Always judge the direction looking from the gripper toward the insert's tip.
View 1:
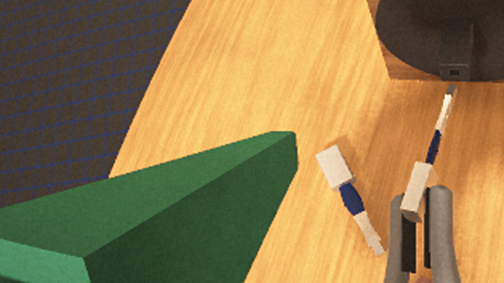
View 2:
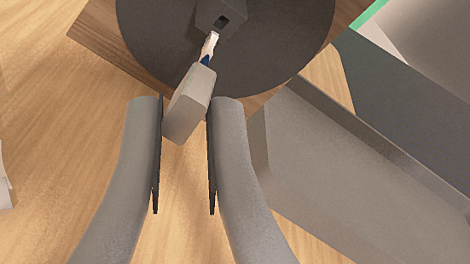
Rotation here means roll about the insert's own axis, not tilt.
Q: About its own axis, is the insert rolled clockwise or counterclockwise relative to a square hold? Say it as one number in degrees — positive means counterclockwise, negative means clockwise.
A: -30

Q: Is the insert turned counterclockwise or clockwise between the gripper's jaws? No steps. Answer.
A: Clockwise
